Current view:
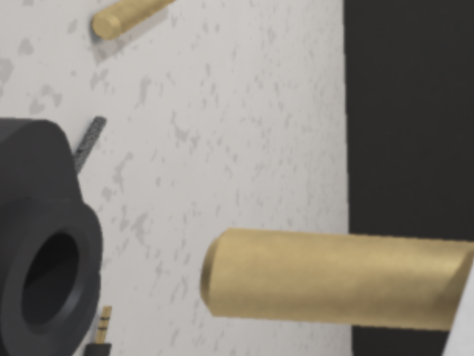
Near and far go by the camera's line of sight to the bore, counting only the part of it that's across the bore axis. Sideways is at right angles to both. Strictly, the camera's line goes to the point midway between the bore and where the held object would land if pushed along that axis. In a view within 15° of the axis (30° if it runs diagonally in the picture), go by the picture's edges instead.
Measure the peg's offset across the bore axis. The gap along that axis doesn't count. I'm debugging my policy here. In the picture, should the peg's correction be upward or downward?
Downward
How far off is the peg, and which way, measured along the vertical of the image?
2.3 mm toward the top
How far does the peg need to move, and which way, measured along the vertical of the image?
2.3 mm toward the bottom
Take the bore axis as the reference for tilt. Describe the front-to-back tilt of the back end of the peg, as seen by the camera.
Leaning away from the camera
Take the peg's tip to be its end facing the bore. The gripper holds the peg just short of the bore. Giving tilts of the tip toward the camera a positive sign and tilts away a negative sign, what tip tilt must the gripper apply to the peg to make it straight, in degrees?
-5°
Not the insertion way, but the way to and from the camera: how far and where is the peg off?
1.4 mm too far from the camera
